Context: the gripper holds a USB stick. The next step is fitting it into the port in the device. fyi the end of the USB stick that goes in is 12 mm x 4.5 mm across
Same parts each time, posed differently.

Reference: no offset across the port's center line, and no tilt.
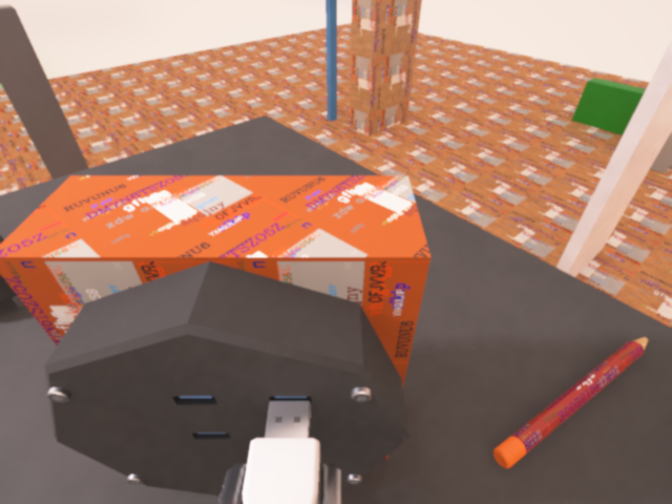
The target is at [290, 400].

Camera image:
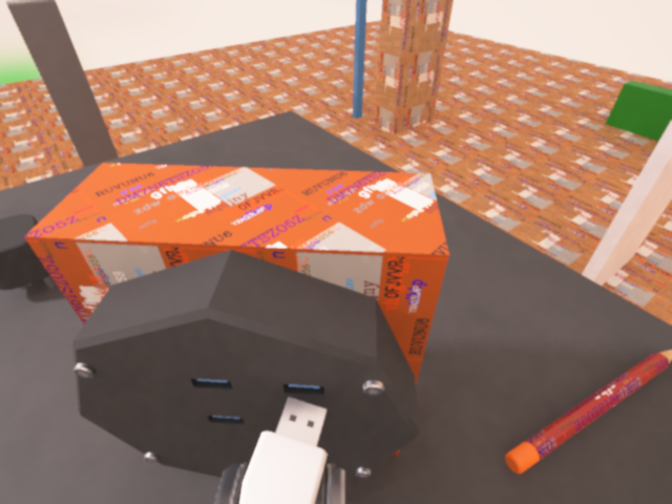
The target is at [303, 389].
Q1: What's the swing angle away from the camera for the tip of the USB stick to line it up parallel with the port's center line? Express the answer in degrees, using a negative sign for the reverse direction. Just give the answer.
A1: 2
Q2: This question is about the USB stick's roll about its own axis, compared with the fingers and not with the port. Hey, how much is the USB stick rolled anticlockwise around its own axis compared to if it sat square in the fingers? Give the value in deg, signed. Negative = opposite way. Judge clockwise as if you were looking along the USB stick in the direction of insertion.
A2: -9
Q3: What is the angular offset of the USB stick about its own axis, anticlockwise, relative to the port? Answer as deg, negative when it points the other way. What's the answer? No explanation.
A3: -9

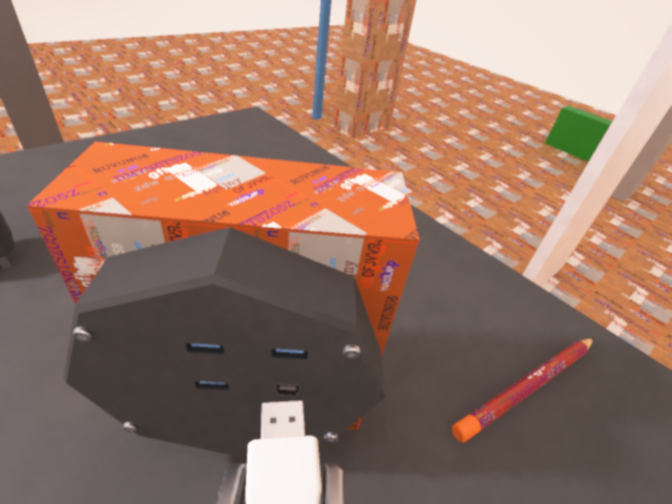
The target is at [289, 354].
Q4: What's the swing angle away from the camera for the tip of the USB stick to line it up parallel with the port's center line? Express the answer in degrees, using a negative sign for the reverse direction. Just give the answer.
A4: -2
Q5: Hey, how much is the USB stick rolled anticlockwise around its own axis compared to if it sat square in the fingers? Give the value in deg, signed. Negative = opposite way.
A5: -7
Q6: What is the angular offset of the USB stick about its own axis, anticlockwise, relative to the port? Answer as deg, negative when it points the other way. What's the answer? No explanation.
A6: 0

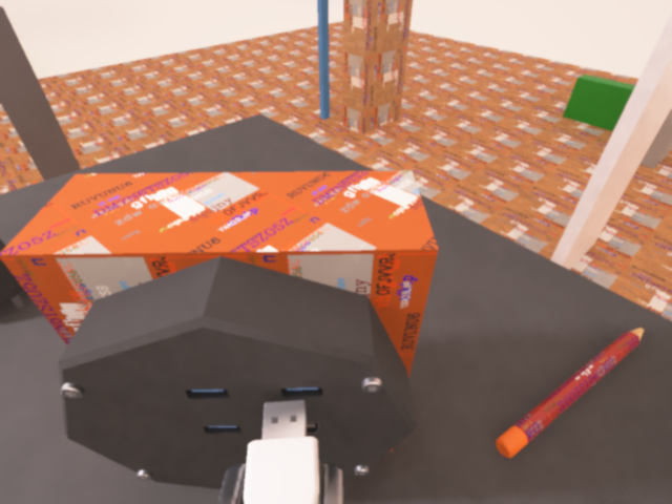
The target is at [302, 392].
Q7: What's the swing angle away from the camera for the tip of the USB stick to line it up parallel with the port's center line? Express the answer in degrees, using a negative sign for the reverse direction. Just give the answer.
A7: 0
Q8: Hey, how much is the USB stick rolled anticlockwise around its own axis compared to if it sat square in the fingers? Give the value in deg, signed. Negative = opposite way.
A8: 0
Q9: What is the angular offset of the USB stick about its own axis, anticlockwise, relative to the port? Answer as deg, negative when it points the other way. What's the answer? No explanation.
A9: 0

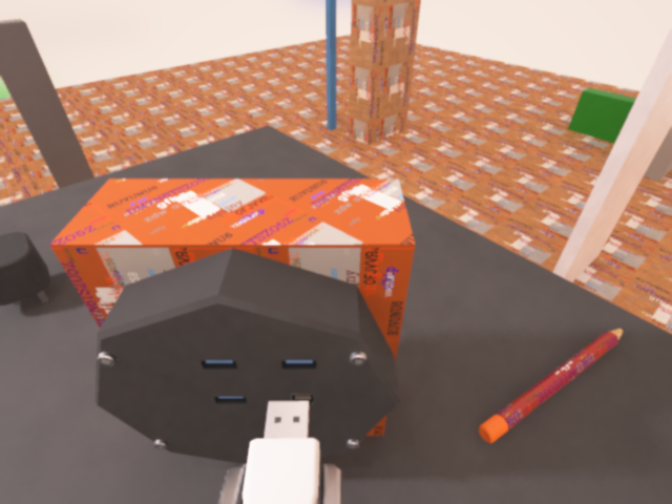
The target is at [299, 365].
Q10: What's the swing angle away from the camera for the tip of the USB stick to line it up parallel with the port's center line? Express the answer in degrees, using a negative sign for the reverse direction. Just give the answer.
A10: 2
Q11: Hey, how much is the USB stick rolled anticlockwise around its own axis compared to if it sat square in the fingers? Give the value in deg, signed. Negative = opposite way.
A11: 0
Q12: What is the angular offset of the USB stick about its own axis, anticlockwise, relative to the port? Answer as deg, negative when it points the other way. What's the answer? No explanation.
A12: 0

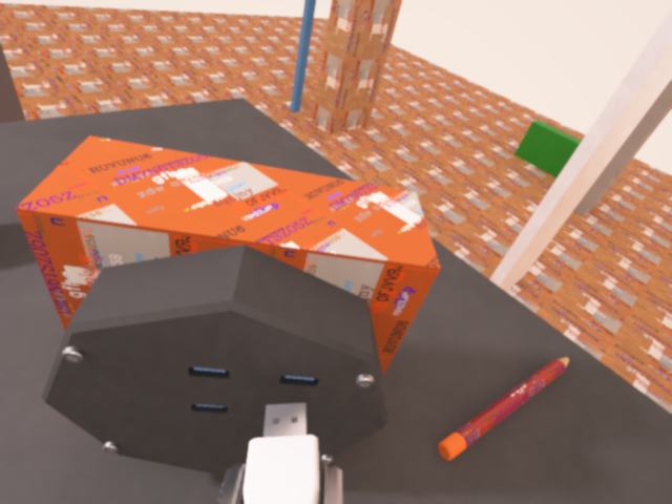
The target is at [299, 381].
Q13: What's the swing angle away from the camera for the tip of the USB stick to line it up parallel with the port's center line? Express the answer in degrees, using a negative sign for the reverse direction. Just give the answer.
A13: -8
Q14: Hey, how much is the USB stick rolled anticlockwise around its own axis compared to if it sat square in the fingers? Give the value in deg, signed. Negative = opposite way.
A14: 0
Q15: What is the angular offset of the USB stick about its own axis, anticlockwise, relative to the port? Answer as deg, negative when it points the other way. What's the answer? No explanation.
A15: 12

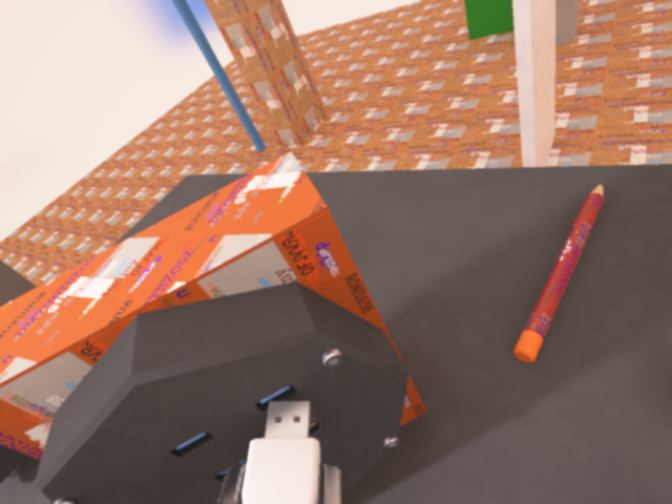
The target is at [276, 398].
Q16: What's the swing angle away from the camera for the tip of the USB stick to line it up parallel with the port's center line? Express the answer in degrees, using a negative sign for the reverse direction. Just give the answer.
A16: 4
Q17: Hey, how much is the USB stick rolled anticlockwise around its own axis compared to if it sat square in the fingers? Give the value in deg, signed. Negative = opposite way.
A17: 2
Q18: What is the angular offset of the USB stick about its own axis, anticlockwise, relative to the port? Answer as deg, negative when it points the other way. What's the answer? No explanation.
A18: -19

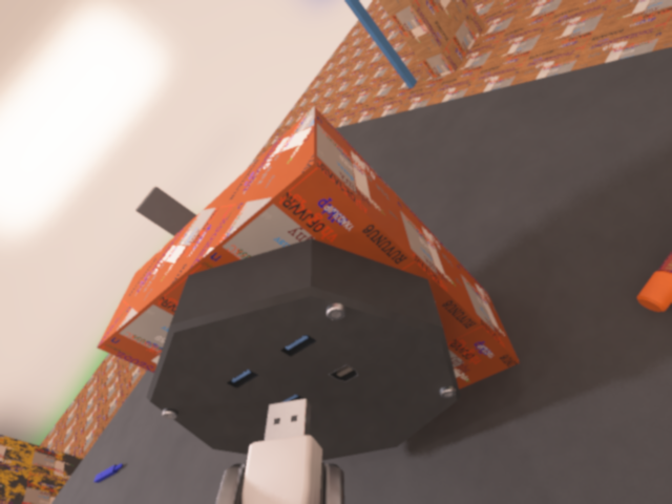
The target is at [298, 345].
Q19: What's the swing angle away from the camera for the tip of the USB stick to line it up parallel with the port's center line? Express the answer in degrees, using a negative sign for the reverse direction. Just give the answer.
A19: 0
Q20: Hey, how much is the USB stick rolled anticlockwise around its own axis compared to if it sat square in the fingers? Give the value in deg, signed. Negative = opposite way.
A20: 18
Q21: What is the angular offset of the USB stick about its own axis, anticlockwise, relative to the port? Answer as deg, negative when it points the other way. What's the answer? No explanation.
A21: -24
